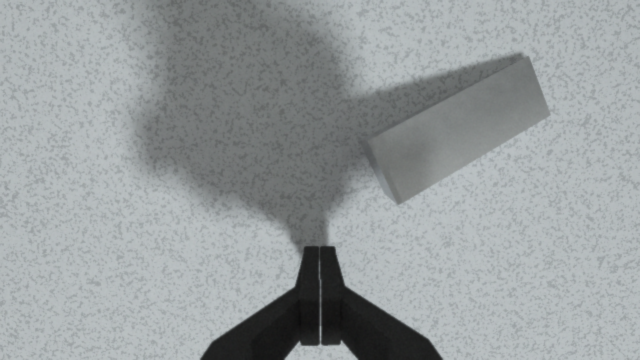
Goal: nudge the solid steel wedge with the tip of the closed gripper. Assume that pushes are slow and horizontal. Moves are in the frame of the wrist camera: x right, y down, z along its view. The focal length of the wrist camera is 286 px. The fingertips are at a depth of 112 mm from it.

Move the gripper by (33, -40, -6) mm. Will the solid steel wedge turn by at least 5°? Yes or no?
No
